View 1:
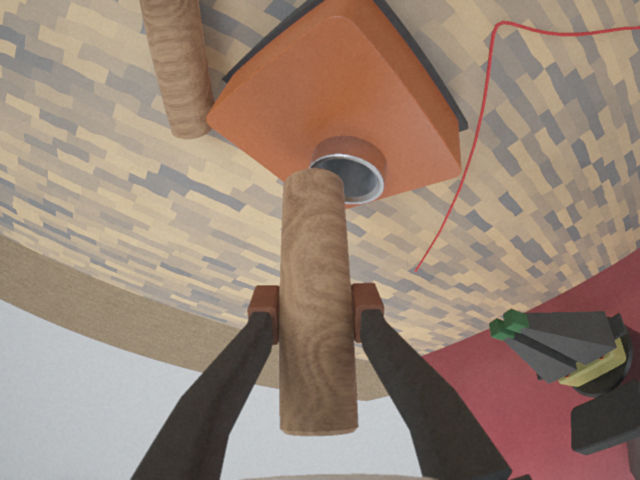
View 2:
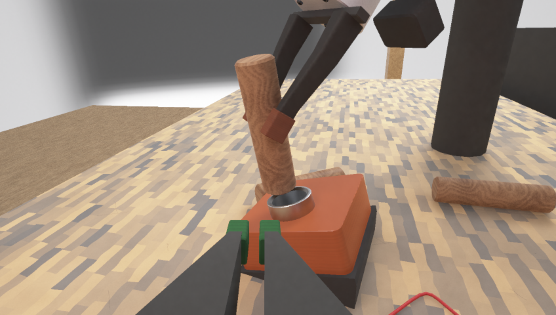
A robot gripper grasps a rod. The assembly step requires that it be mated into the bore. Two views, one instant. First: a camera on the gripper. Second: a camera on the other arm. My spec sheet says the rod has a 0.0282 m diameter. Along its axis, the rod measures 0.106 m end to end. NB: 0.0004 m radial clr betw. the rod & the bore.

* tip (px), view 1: (313, 184)
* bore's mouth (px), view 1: (345, 182)
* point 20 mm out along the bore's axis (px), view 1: (337, 217)
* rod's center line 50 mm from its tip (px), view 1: (315, 286)
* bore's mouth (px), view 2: (288, 196)
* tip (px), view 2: (280, 186)
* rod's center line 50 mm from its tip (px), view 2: (269, 132)
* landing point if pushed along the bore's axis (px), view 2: (281, 191)
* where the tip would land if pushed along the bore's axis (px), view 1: (315, 177)
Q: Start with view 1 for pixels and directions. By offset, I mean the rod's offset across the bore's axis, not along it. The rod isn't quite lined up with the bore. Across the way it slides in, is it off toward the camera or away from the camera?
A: away
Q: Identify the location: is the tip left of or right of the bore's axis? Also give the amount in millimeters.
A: left, 14.3 mm
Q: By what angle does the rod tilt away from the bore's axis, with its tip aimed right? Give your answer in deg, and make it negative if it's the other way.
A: -13
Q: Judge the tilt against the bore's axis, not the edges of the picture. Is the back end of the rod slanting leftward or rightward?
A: It slants rightward.
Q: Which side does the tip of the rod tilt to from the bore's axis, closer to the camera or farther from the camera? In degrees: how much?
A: farther, 2°
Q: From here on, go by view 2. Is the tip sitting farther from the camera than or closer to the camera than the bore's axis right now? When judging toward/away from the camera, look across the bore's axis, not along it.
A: farther
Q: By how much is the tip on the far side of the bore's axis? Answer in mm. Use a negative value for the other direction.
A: 13.7
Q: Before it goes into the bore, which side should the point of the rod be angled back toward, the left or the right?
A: It should be angled back toward the right.
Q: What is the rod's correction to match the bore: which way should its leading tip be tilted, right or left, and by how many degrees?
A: Right, 5 degrees
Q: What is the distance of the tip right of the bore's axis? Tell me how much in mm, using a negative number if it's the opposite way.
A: -4.6
